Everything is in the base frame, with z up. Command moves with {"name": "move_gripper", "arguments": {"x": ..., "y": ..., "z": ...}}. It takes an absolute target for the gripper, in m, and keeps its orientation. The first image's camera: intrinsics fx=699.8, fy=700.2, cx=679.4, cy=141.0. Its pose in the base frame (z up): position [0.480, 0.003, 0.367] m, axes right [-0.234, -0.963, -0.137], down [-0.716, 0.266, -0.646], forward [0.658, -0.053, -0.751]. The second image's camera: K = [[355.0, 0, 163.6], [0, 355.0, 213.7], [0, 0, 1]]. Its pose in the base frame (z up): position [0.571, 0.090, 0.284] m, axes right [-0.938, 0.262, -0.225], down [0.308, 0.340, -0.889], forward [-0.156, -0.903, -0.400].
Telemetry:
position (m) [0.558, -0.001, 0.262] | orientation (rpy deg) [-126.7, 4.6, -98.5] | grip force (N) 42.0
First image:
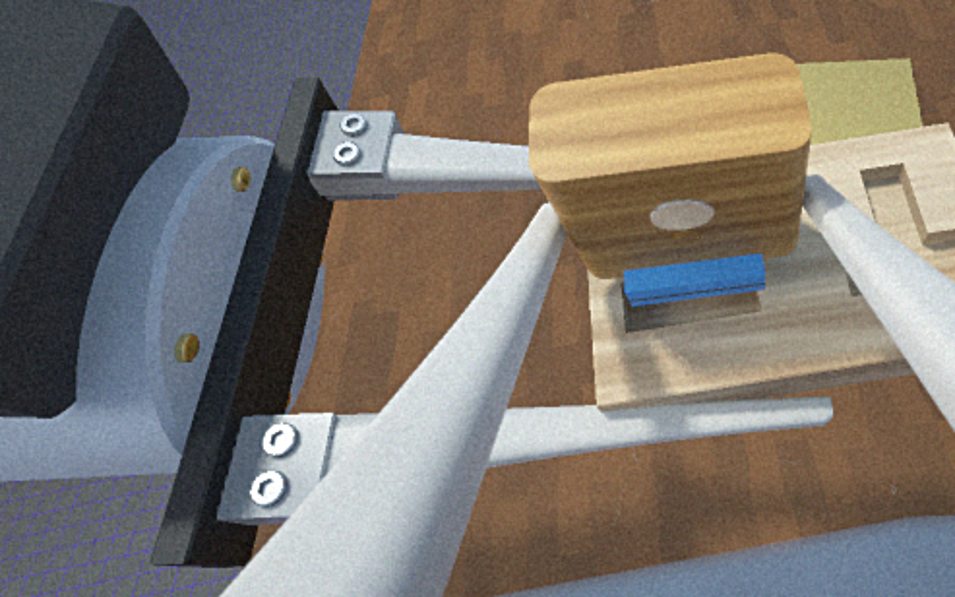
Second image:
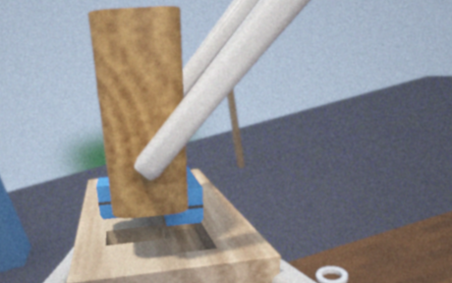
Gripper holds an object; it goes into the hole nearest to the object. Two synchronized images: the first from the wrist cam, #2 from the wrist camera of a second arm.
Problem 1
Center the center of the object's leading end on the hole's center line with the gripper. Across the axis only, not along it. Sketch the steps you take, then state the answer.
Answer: Now at [0.558, -0.001, 0.262]
Move by [-0.001, 0.002, 0.000]
x: 0.558 - 0.001 = 0.557
y: -0.001 + 0.002 = 0.001
z: 0.262 + 0.000 = 0.262
Answer: {"name": "move_gripper", "arguments": {"x": 0.557, "y": 0.001, "z": 0.262}}
